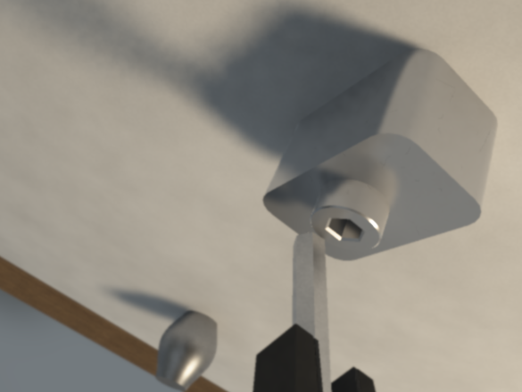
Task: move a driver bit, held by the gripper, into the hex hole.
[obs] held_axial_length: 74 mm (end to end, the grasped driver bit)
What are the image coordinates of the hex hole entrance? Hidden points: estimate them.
(344, 230)

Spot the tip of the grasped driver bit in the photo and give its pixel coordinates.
(308, 241)

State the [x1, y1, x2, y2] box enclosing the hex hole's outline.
[327, 219, 361, 240]

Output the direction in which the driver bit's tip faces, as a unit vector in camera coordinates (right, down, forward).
[-0.01, -0.71, 0.70]

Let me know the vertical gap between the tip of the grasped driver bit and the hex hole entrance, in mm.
1.6

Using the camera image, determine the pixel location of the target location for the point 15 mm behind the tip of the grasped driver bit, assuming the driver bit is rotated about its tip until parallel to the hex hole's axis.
(290, 288)

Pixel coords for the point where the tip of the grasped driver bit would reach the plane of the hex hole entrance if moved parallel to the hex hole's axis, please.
(310, 237)

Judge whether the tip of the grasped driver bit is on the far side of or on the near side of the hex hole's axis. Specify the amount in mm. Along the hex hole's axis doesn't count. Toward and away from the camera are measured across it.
9.3 mm to the far side

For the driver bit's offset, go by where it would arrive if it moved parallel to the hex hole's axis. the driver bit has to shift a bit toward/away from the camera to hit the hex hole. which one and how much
toward, 9.3 mm

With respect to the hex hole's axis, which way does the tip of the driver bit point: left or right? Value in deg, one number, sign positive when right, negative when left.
-17

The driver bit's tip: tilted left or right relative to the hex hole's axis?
Left

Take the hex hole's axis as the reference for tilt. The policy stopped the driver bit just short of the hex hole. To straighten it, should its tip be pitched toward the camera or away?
Its tip should be pitched toward the camera.

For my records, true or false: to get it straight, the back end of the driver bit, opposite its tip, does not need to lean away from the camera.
False
